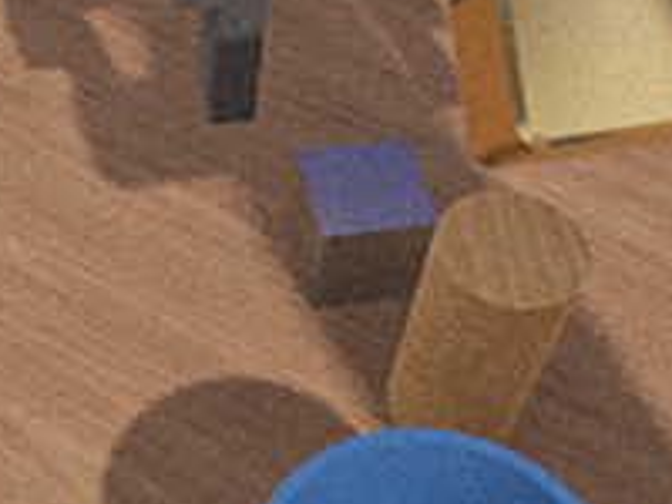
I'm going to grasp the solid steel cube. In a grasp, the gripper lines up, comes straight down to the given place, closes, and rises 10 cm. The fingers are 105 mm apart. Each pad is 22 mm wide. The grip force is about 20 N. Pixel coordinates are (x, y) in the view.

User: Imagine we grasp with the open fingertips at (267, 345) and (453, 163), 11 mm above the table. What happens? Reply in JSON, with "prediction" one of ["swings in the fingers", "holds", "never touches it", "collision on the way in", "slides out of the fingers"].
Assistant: {"prediction": "holds"}
